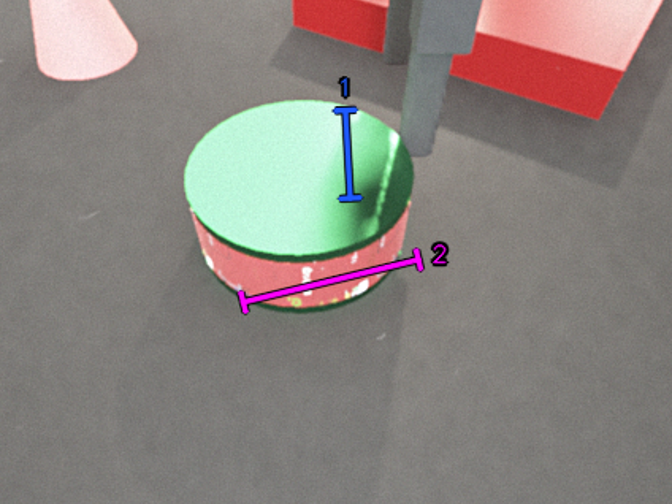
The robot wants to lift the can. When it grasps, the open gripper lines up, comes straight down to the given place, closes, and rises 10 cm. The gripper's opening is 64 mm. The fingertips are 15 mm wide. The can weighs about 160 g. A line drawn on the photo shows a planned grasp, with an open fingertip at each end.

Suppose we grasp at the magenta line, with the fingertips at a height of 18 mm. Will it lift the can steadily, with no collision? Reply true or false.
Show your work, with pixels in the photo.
Open fingertips: (243, 302) and (418, 259)
Way in: clear.
The fingers overlap it by 17 mm from their tips.
They meet a corner or a slope.
That's too steep for friction to hold.
Answer: false
